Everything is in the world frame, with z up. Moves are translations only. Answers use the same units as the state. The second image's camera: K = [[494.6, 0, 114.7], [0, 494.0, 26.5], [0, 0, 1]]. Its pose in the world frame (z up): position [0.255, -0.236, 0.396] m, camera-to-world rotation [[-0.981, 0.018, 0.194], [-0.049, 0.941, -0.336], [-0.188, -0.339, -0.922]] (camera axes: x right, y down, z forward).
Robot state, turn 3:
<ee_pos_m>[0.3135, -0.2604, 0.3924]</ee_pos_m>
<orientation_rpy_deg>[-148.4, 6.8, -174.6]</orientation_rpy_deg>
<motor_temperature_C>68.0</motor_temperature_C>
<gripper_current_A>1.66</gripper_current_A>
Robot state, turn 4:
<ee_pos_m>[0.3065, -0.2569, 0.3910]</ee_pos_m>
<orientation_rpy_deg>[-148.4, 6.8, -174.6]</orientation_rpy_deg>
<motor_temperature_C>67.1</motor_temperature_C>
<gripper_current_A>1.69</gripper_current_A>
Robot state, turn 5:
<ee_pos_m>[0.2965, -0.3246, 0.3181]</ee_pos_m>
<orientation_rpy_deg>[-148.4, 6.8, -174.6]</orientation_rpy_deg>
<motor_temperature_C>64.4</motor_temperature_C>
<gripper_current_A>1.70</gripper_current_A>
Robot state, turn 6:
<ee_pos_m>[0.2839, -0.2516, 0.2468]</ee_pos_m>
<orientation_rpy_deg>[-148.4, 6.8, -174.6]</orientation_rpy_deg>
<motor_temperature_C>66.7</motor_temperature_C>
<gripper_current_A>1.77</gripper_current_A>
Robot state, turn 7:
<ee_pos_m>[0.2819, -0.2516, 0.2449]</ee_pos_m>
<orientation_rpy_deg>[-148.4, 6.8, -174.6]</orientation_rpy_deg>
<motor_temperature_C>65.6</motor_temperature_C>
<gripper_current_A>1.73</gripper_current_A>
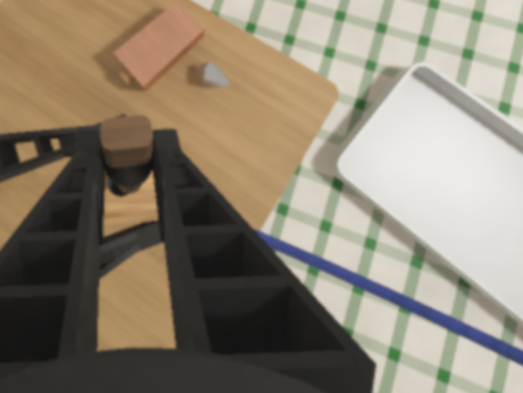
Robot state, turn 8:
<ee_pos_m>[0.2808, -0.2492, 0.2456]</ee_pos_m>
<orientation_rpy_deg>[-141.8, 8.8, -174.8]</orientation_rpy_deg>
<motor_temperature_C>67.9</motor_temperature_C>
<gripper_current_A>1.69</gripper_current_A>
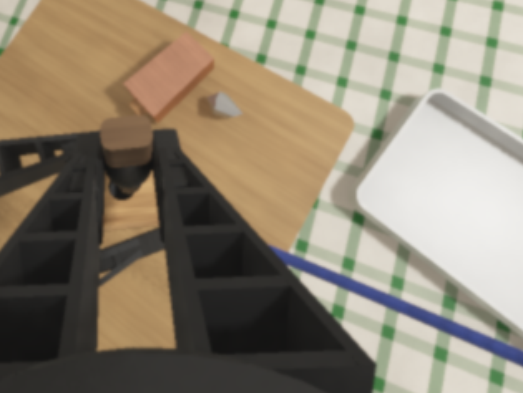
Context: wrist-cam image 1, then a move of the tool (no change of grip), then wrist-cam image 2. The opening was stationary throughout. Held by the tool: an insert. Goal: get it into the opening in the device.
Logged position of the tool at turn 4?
[0.3065, -0.2569, 0.3910]
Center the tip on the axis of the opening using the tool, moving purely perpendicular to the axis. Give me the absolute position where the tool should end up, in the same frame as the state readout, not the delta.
[0.2835, -0.2483, 0.2461]
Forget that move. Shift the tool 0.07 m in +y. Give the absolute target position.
[0.2808, -0.1792, 0.2456]
